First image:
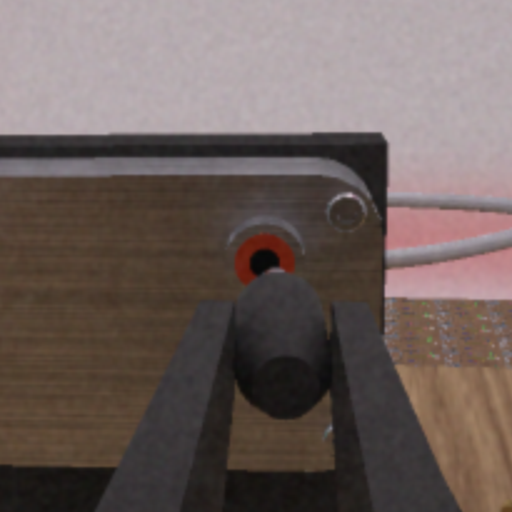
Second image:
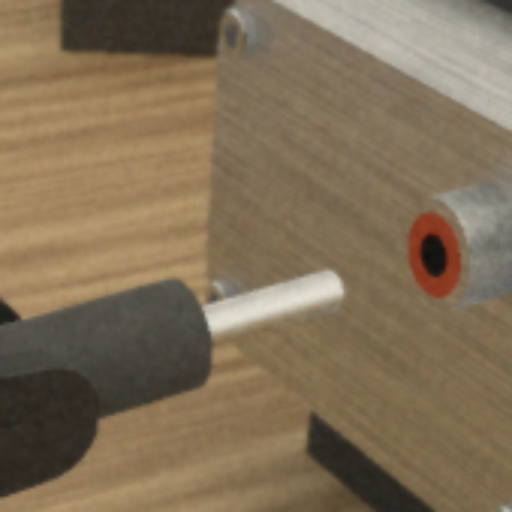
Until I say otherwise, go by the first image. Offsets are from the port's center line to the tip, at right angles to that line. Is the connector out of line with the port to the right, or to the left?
right
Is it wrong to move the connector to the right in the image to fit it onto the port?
Yes
